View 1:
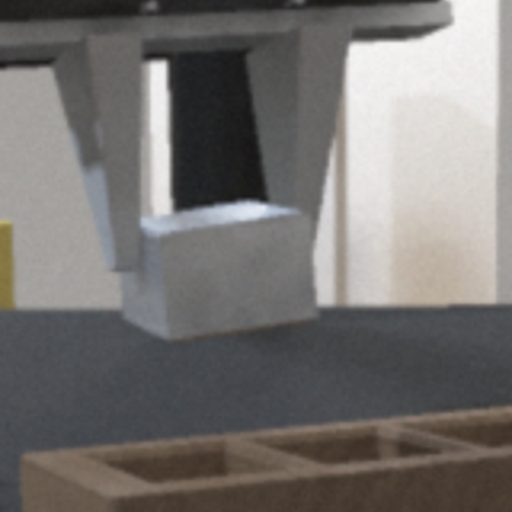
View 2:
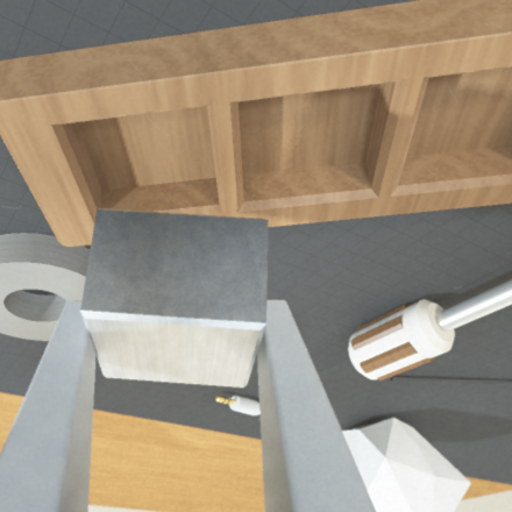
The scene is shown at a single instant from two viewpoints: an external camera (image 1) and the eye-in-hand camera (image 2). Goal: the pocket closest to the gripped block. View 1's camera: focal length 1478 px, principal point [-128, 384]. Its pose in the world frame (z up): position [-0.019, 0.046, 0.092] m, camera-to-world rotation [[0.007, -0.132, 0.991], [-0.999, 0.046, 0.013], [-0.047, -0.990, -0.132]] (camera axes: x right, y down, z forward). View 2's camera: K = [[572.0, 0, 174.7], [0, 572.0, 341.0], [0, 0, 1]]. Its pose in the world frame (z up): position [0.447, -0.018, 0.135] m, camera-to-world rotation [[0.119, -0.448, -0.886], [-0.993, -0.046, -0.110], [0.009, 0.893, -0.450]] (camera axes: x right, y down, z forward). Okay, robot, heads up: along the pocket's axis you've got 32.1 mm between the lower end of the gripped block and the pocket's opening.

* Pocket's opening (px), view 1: [192, 460]
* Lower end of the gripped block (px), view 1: [216, 322]
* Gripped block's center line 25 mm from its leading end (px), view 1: [208, 219]
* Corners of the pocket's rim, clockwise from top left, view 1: [91, 455], [224, 442], [301, 466], [156, 481]
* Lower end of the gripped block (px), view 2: [182, 256]
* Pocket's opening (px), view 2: [147, 173]
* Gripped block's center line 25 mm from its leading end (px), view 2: [173, 354]
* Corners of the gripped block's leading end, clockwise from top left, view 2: [102, 208], [263, 218], [246, 294], [118, 286]
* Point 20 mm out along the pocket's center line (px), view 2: [146, 232]
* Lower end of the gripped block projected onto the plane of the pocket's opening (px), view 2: [180, 155]
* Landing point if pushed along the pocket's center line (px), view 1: [218, 453]

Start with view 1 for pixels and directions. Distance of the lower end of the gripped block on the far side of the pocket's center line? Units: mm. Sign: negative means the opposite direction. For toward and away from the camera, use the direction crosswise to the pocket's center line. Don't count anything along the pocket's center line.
9

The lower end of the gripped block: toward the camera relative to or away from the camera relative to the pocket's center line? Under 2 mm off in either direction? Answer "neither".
Away

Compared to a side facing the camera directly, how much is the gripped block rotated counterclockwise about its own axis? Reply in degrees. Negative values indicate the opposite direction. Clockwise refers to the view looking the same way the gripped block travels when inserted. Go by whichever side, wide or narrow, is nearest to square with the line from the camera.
19

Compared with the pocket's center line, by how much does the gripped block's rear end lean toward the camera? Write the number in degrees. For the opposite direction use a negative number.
5

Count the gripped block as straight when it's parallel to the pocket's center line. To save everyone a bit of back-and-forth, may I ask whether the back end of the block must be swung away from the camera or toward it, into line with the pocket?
Away

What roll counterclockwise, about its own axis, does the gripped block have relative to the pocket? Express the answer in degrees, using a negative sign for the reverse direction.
-8

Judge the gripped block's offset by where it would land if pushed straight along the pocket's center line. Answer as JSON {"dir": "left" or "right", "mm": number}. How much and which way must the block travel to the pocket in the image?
{"dir": "left", "mm": 6}

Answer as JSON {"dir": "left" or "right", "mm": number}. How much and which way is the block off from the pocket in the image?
{"dir": "right", "mm": 6}

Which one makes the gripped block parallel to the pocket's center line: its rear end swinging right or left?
Right

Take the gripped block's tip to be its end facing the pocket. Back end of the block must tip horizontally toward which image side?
Right

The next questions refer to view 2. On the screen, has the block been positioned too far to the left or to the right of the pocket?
It has been positioned too far to the right.

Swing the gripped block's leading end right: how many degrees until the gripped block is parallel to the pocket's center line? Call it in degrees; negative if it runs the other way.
-5

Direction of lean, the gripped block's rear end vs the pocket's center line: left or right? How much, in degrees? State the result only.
Left, 5°
